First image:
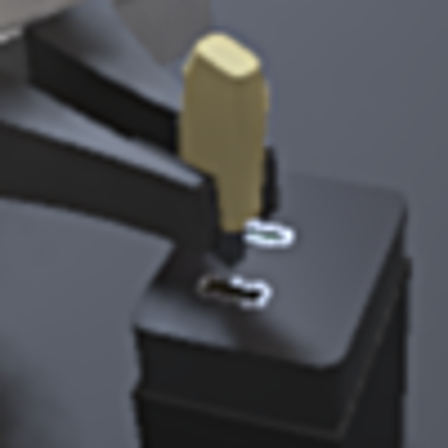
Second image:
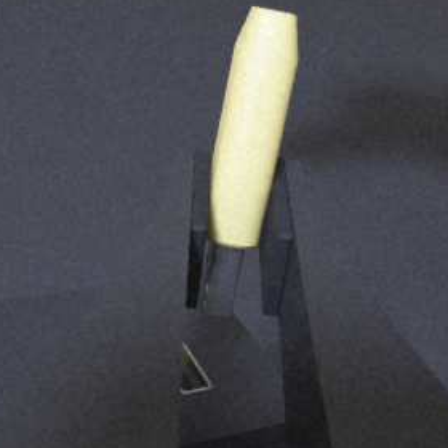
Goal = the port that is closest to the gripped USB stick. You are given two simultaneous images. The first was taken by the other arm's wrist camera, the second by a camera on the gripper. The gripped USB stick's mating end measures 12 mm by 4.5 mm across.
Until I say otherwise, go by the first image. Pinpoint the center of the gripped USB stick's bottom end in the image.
(216, 247)
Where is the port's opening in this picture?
(233, 291)
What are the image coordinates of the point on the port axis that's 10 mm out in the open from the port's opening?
(230, 251)
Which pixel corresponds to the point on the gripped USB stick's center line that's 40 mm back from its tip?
(225, 86)
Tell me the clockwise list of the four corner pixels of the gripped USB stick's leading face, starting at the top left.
(185, 235), (203, 224), (247, 259), (230, 271)
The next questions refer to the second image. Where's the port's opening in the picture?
(181, 365)
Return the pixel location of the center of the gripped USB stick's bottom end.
(214, 302)
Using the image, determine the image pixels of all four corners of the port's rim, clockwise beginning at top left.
(155, 345), (180, 341), (209, 386), (183, 392)
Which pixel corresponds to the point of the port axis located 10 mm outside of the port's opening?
(189, 316)
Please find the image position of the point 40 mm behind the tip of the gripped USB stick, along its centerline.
(264, 56)
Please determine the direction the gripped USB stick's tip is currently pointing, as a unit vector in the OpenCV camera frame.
[-0.18, 0.96, 0.22]
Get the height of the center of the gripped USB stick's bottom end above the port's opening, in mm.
13 mm
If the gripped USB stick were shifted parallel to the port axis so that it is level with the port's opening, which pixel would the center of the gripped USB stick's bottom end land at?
(203, 367)
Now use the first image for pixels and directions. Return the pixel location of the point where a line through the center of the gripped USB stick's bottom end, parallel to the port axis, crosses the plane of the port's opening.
(220, 300)
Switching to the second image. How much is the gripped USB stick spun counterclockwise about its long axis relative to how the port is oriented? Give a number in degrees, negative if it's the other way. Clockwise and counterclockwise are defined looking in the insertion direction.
-26
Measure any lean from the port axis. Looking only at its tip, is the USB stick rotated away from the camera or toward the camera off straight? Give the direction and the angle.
Toward the camera, 11°
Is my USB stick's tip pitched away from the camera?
No.
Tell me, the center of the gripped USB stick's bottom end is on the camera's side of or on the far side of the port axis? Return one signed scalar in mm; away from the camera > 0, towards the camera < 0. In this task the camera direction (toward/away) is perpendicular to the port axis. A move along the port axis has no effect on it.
0
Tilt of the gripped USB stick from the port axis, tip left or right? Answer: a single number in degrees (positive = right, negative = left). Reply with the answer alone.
-2
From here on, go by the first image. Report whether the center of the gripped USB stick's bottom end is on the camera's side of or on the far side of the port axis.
camera's side
